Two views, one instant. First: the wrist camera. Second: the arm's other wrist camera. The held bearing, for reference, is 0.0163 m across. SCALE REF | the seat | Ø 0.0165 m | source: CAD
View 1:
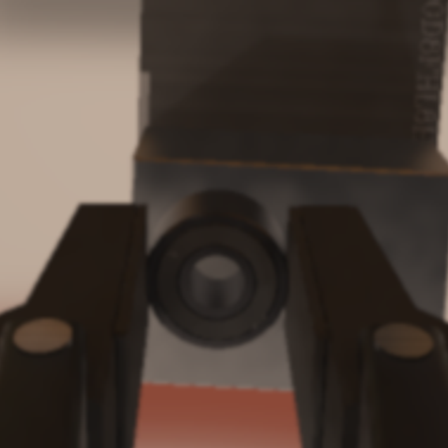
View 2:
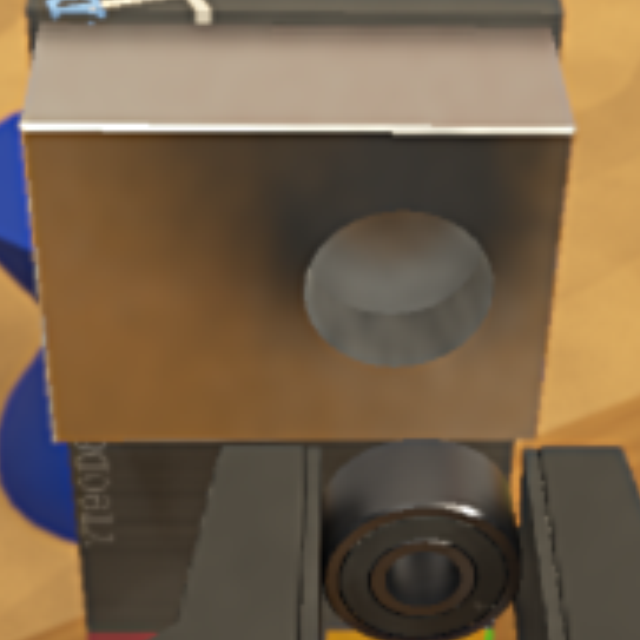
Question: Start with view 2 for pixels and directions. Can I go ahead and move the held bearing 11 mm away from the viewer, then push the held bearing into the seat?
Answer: Not yet. That move goes the wrong way. Move the held bearing 11 mm toward the viewer. Then push it straight in.

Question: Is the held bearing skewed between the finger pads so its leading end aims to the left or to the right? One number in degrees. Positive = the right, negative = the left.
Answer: -2.0

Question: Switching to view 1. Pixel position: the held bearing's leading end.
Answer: [218, 254]

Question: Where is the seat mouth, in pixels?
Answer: [225, 281]

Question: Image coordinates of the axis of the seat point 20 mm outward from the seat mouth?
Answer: [222, 352]

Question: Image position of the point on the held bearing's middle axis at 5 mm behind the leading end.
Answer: [217, 271]

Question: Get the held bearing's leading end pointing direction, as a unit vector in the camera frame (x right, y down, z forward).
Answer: [0.04, -0.15, 0.99]

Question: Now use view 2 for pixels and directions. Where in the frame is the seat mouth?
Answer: [398, 291]

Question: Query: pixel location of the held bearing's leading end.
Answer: [416, 512]

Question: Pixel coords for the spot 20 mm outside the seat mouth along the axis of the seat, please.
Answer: [413, 438]

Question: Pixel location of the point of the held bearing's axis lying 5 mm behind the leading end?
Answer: [420, 553]

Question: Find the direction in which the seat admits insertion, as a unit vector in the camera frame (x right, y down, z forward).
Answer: [-0.03, -0.66, 0.75]

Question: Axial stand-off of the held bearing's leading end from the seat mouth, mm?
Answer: 17 mm

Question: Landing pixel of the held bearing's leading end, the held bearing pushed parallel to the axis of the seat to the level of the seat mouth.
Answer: [404, 388]

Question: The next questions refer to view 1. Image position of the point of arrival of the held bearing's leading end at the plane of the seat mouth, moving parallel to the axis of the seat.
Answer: [220, 207]

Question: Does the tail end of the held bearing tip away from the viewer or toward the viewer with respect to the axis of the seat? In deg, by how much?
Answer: 0.0 degrees

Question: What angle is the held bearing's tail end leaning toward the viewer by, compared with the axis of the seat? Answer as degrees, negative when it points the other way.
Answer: 0.0

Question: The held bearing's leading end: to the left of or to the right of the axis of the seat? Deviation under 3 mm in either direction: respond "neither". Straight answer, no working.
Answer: neither

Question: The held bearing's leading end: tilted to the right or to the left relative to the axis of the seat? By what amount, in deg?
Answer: 0.0 degrees
